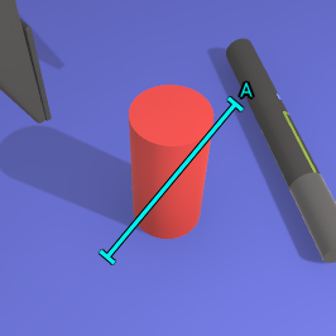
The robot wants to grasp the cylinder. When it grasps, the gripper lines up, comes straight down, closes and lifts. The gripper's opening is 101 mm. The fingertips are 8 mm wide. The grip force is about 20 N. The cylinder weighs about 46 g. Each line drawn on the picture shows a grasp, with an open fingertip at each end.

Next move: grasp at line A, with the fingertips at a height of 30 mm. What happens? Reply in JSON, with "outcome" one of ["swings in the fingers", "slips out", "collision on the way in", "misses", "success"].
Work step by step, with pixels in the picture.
Open fingertips: [107, 257] and [235, 104]
Way in: clear.
The fingers overlap it by 33 mm from their tips.
Width at the pads: 31 mm
Once gripped, the pads press on it head-on.
Weight: about 46 g
Center of mass: [168, 168], 4 mm horizontally from the middle of where it's gripped
The pads can hold that.
Answer: {"outcome": "success"}
